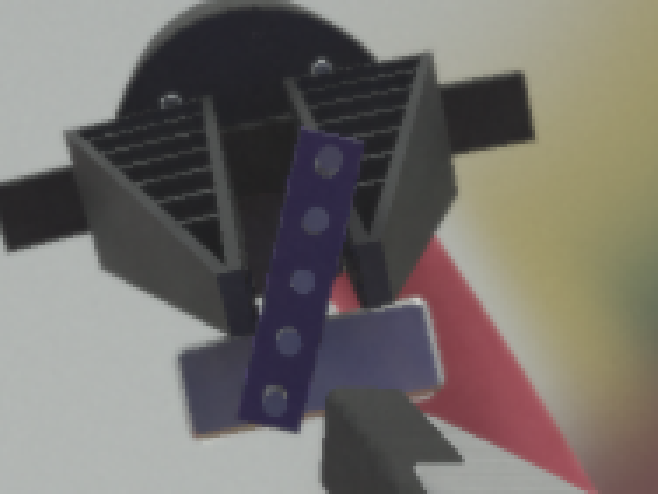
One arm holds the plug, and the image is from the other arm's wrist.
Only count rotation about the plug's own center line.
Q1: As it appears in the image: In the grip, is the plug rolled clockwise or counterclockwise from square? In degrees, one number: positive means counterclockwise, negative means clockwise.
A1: -25
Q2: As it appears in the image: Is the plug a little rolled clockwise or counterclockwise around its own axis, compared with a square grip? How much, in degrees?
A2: clockwise, 25°
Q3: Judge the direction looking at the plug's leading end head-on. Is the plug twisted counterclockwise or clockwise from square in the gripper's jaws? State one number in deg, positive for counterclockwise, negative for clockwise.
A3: -25
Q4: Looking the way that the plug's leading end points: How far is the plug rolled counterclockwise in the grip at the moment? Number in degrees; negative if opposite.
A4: 25
